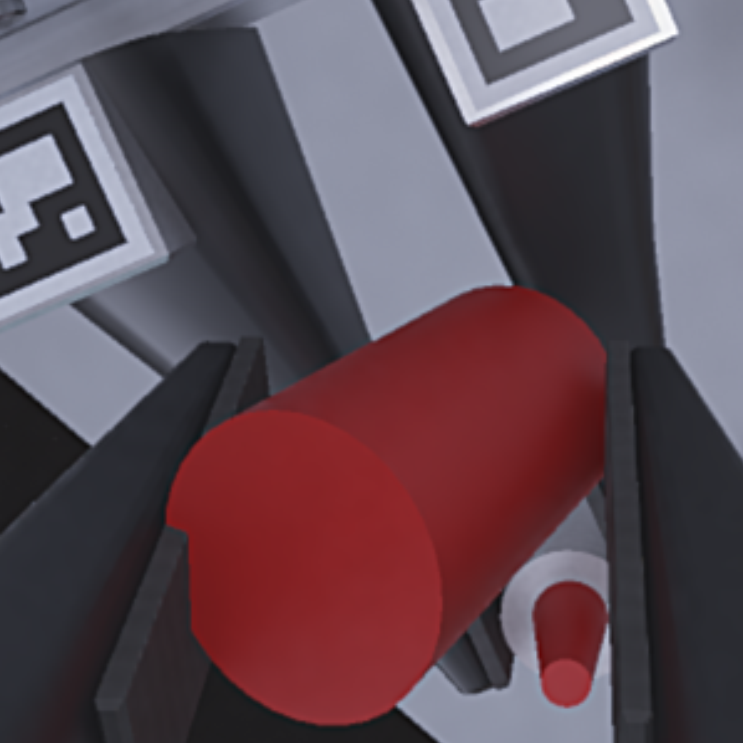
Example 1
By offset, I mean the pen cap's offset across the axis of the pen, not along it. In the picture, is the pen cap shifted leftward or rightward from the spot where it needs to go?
It's shifted leftward.

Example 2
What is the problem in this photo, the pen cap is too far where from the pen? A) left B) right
A

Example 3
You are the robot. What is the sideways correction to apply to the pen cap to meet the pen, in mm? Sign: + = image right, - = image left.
+7 mm

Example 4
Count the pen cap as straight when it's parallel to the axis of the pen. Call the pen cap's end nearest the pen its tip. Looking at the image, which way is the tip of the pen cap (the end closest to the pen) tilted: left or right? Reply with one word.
right

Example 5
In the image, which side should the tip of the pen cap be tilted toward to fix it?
Left

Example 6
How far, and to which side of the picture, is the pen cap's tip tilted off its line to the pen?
19° to the right

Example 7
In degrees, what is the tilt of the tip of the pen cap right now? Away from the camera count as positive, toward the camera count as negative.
-3°

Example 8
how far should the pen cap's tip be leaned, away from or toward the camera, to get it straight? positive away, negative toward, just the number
+3°

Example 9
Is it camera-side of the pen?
Yes.

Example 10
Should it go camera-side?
No.

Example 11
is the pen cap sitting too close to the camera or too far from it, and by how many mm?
too close to the camera, 25 mm
